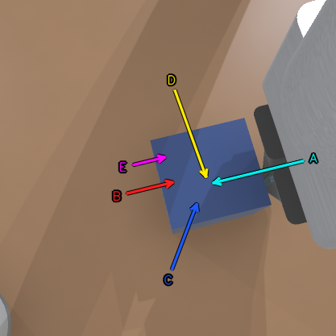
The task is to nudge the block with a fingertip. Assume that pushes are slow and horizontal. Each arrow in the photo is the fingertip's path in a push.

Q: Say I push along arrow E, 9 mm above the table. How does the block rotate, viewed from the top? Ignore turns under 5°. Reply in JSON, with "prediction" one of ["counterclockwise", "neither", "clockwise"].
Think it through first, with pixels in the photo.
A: The push goes from (133, 164) to (164, 157).
In the photo, it goes mostly right.
The center of mass is at (205, 180). Projected to the push's height, it's at (203, 185).
The push's line passes above the center of mass.
Pushing right, above the center of mass, turns it clockwise.
Answer: {"prediction": "clockwise"}
